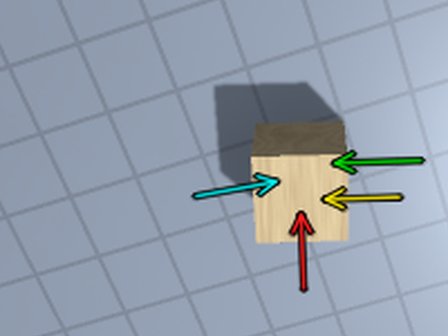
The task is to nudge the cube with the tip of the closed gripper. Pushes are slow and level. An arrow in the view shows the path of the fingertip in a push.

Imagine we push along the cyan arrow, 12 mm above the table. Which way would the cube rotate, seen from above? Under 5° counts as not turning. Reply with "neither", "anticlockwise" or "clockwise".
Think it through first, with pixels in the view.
The push goes from [195, 196] to [275, 181].
In the view, it goes mostly right.
The center of mass is at [300, 180].
The push's line passes through the center of mass.
Pushing right, through the center of mass, slides it with almost no turn.
Answer: neither
